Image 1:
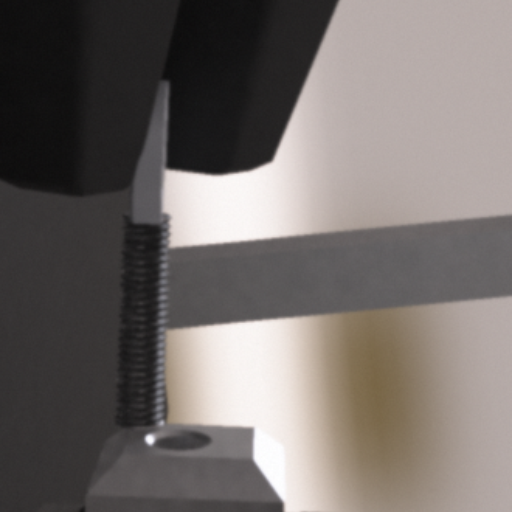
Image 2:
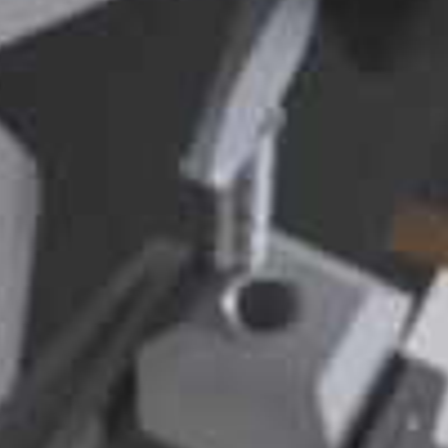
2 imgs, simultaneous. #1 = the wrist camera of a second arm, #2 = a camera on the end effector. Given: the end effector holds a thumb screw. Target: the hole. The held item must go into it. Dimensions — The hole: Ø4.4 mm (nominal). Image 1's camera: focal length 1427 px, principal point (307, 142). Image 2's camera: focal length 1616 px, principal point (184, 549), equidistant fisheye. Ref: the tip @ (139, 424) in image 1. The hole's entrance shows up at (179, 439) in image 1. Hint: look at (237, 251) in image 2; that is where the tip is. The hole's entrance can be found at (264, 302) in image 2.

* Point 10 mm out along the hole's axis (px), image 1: (184, 315)
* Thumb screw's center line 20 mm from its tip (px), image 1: (148, 177)
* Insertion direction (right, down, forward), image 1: [-0.05, 0.99, 0.10]
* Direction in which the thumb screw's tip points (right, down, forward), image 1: [-0.05, 0.99, 0.10]
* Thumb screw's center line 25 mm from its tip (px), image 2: (253, 31)
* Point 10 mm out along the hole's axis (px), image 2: (272, 228)
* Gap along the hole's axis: 0.4 mm
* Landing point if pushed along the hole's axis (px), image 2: (237, 254)
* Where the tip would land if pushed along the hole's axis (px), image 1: (139, 428)
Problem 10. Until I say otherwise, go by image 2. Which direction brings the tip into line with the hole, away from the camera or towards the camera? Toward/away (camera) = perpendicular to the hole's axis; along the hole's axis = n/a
Towards
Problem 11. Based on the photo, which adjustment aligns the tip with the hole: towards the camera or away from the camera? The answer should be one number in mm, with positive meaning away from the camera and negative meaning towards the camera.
-3.5
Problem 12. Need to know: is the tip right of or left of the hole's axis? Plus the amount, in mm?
Left, 2.1 mm
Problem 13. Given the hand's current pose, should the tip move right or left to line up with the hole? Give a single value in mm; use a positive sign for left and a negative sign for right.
-2.1
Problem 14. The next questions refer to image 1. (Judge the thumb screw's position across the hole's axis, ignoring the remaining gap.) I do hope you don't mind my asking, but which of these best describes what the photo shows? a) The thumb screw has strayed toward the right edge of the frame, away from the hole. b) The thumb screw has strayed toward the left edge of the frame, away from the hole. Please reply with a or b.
b
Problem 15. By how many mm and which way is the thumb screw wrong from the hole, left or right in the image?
3.2 mm left
